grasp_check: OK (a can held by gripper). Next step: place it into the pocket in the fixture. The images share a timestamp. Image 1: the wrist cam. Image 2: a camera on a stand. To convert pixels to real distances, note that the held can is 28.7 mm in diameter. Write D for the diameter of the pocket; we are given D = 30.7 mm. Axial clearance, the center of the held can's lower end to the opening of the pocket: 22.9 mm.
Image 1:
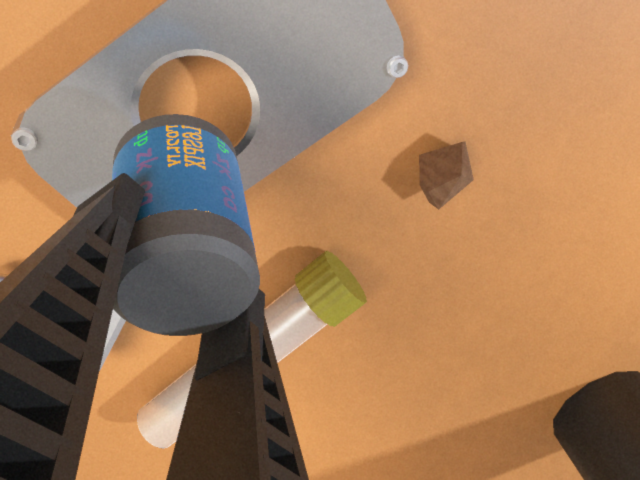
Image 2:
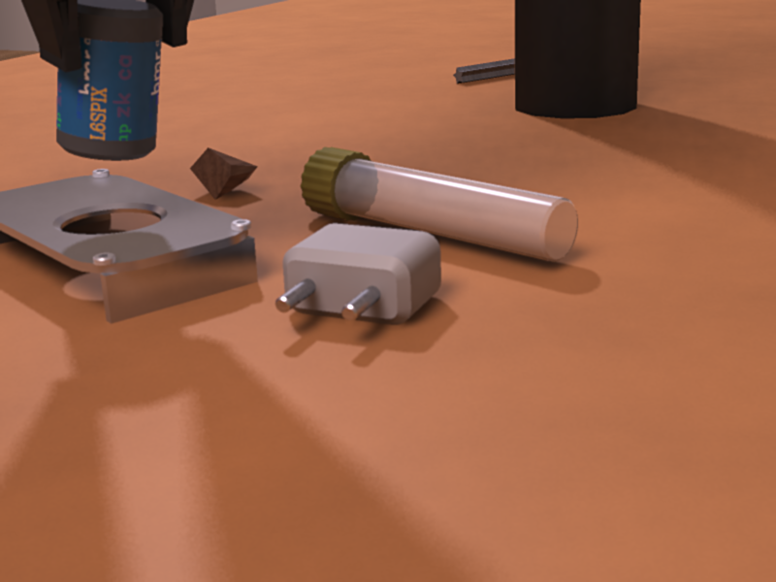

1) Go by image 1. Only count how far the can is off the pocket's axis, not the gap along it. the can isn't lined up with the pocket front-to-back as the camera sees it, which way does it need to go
forward, toward the camera
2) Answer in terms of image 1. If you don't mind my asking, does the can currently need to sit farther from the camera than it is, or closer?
closer
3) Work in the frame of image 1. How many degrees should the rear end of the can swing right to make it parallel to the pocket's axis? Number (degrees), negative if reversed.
+2
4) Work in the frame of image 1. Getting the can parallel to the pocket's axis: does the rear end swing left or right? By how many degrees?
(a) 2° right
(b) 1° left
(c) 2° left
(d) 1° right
a
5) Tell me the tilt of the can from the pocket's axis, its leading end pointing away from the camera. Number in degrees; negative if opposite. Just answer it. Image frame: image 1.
-9
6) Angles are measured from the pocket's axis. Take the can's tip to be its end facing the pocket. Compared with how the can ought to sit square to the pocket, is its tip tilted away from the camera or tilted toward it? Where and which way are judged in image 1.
Toward it
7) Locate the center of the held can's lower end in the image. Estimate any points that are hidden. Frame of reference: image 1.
(176, 161)
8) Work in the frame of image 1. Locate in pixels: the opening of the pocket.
(197, 113)
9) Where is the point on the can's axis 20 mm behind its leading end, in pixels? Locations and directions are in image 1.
(180, 216)
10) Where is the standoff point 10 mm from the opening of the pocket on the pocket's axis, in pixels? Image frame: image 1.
(200, 128)
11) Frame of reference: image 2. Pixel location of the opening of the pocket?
(110, 217)
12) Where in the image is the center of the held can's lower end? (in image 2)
(106, 149)
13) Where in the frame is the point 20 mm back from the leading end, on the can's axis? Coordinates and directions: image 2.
(108, 82)
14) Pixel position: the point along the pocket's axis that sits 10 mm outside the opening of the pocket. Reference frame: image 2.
(106, 186)
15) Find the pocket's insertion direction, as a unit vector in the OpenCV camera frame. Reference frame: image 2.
[0.03, 0.94, 0.34]
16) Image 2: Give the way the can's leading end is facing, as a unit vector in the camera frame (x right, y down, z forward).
[-0.12, 0.93, 0.35]
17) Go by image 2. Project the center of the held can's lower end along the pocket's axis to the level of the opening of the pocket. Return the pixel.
(115, 223)
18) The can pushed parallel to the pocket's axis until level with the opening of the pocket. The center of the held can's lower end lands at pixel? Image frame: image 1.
(172, 122)
